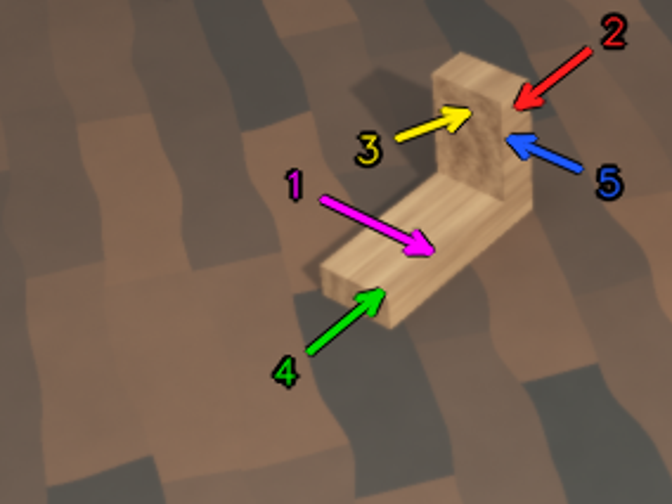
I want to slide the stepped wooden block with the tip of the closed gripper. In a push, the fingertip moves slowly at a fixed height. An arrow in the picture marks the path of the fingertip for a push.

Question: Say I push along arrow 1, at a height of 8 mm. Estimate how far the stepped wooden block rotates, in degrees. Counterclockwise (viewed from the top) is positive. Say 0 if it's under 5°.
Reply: 42
